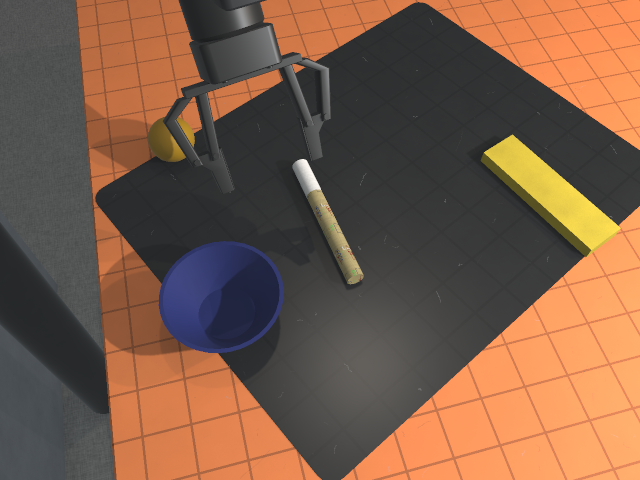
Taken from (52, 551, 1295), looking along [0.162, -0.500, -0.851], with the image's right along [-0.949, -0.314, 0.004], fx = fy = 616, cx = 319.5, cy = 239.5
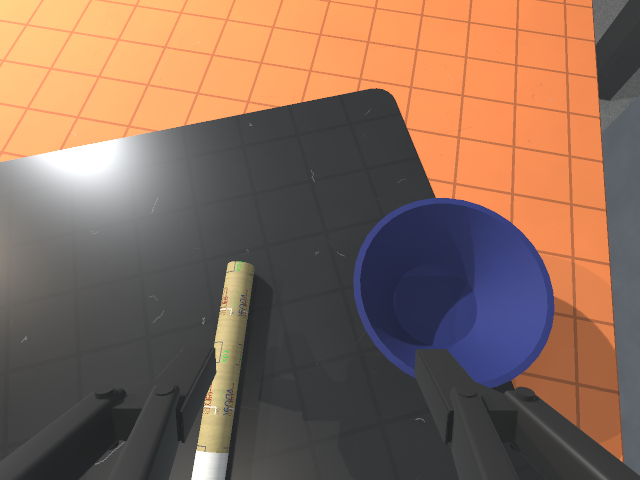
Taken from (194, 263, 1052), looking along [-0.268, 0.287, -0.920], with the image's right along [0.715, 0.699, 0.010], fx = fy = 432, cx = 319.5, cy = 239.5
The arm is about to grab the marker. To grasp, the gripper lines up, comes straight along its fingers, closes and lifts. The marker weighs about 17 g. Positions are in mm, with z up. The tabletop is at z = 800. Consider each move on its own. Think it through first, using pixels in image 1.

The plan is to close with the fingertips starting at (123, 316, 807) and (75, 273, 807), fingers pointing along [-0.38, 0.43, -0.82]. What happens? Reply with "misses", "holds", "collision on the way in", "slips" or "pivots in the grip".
Open fingertips: (324, 293) and (390, 268)
Their height above the table: 7 mm
Way in: clear.
The fingers overlap it by 13 mm from their tips.
Width at the pads: 15 mm
Once gripped, the pads press on it head-on.
Weight: about 17 g
Center of mass: (325, 218)
The pads can hold that.
Answer: holds

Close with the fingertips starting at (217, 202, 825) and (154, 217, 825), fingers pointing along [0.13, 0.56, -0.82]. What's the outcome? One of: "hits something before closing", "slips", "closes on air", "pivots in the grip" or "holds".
Open fingertips: (270, 158) and (326, 186)
Their height above the table: 25 mm
Way in: clear.
Between the pads: nothing. They close 8 mm short of it.
Answer: closes on air
